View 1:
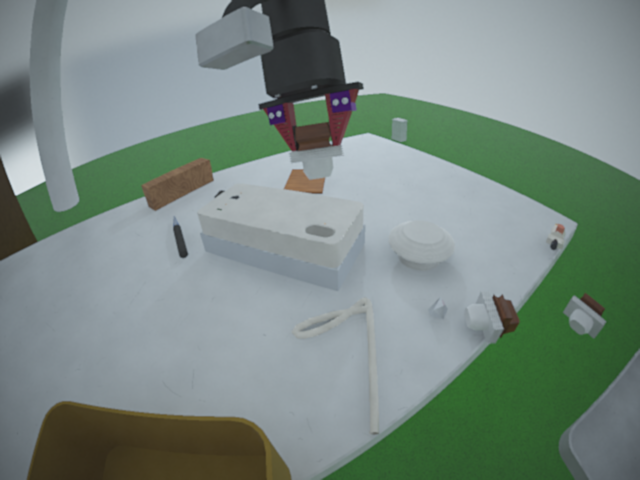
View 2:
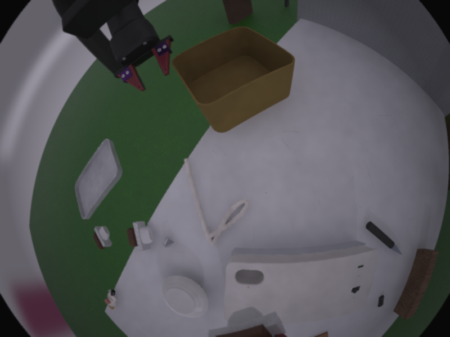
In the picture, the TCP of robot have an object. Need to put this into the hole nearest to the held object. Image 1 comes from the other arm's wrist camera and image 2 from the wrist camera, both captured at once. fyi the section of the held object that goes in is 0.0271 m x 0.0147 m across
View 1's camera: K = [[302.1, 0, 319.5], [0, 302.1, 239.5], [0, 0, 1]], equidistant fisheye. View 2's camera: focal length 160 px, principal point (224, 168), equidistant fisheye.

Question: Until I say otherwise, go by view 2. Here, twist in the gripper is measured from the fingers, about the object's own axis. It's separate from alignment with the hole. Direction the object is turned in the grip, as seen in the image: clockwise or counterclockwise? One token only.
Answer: counterclockwise
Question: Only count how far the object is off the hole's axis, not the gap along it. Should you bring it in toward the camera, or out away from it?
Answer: In toward the camera
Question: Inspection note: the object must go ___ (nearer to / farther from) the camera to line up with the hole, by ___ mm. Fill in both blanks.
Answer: Nearer to, 9.5 mm
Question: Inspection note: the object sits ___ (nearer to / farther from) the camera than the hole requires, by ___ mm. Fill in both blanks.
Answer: Farther from, 9.5 mm
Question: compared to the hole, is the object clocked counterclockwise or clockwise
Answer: counterclockwise
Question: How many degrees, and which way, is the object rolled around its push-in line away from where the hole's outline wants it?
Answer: 26.1° counterclockwise.
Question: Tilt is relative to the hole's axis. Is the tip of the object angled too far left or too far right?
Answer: Too far left
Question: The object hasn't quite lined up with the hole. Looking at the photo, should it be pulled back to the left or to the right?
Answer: It should be pulled back to the left.
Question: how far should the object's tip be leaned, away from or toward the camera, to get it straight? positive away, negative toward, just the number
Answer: +11.1°
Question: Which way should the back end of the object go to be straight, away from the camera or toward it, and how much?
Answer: Toward the camera, 11.1 degrees.
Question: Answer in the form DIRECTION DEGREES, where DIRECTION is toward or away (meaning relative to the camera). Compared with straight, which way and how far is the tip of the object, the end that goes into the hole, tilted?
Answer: toward 11.1
